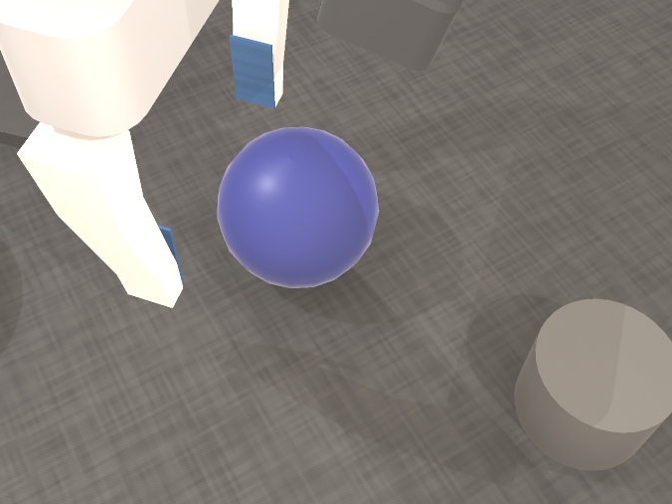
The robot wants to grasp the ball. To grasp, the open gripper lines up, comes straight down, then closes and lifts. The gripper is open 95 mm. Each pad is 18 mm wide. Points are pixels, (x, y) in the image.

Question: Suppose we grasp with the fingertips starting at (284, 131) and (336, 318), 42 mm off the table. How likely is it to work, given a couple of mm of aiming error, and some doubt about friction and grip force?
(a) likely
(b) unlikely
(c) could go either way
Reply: a
